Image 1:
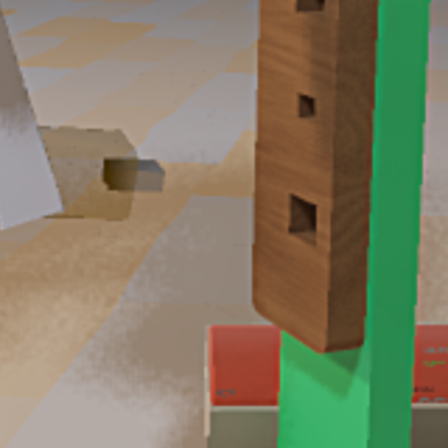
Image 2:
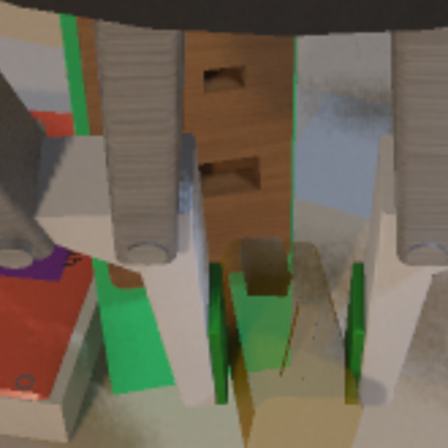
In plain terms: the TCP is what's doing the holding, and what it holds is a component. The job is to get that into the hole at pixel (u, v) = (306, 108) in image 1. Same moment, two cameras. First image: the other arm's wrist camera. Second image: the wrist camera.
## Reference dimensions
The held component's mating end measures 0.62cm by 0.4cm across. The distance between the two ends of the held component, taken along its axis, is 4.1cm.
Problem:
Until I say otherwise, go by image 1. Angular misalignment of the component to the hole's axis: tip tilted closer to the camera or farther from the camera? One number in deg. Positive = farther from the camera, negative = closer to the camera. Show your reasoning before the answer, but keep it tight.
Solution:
Tip at (159, 175)
10 mm back along its center line: (106, 173)
If it were straight, that would be at (107, 179)
The difference has a component of 0.6 px farther from the camera
At about 1.77 px/mm, that's 0.6 / 1.77 = 0.3 mm
Its tail end leans asin(0.3 / 10) = 2° that way, so its tip points closer to the camera
Final answer: -2
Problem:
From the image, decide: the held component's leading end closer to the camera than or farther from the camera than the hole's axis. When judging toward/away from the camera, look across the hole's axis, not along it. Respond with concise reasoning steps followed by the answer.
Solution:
Image 1: tip at (159, 175), hole at (306, 108)
Image 2: tip at (260, 246), hole at (224, 79)
Let g be the gap along the axis, d the offset away from image 1's camera, and s the offset downward in image 1
s ≈ 11.3 mm
In image 1 it looks 27.9 mm out along the axis: 0.9 g + 0.44 d - 0.01 s = 27.9
In image 2 it looks -2.5 mm across the axis (right is positive): -1.0 d - 0.02 s = -2.5
Solving: g = 30.0 mm, d = 2.3 mm
Final answer: Farther
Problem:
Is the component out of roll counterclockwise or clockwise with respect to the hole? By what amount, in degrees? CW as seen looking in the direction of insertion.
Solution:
Clockwise, 11°
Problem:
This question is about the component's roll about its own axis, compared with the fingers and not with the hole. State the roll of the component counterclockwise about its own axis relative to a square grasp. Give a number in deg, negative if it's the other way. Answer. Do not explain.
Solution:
-10
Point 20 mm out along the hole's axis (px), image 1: (211, 112)
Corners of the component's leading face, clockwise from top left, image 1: (156, 159), (165, 172), (162, 192), (152, 179)
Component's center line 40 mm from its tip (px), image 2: (302, 426)
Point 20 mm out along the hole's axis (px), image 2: (247, 152)
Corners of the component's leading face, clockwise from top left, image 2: (243, 236), (281, 237), (276, 257), (239, 256)
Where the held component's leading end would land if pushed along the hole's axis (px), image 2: (225, 131)
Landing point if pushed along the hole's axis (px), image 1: (304, 165)
